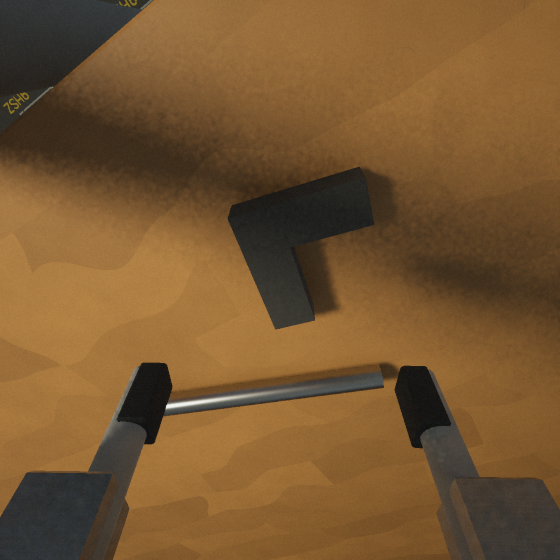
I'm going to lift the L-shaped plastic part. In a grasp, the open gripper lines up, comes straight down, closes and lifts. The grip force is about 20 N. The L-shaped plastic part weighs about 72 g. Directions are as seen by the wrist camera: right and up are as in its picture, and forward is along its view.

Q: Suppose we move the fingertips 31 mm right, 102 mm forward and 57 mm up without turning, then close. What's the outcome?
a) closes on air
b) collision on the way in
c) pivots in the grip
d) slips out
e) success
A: b
